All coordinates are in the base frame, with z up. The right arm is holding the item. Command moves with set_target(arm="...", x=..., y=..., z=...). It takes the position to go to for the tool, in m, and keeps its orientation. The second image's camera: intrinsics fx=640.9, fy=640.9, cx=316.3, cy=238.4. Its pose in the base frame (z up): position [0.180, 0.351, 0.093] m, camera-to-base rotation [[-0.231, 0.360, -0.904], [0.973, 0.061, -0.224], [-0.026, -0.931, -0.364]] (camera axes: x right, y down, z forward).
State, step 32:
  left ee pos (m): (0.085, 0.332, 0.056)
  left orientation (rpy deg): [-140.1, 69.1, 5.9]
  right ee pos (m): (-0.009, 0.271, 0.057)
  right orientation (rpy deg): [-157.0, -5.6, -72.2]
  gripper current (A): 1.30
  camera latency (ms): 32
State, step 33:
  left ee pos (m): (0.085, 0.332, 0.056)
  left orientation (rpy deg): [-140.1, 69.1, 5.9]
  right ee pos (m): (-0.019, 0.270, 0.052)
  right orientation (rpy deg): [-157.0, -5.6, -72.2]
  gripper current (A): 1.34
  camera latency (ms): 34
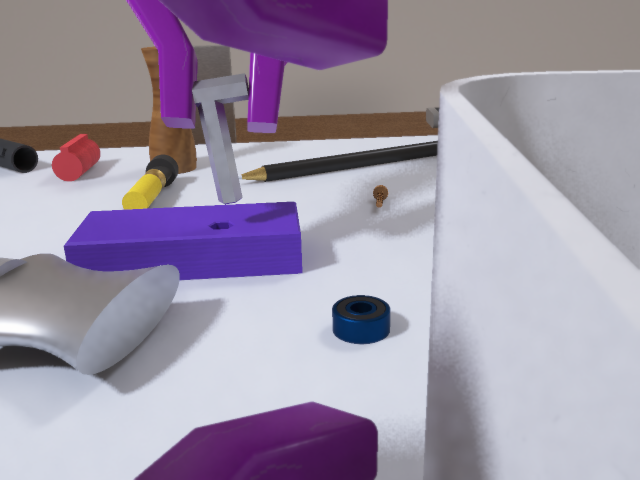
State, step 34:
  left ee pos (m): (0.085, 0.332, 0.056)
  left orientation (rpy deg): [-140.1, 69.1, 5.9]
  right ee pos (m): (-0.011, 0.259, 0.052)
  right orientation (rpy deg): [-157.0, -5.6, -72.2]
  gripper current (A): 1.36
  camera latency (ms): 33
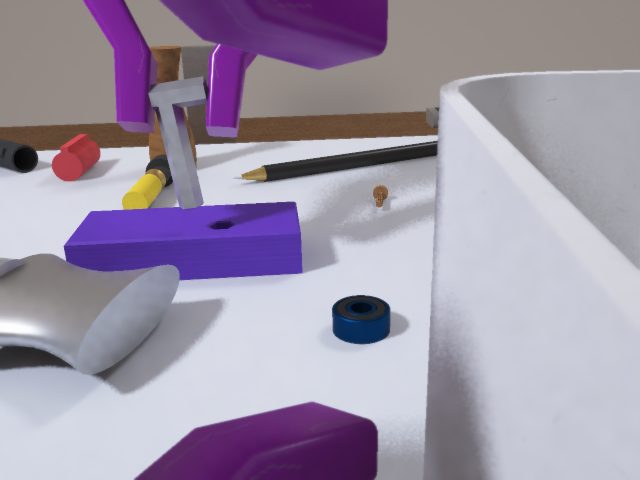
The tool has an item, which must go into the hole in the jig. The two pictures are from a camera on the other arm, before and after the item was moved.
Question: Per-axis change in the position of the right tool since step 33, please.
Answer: (0.008, -0.011, 0.000)
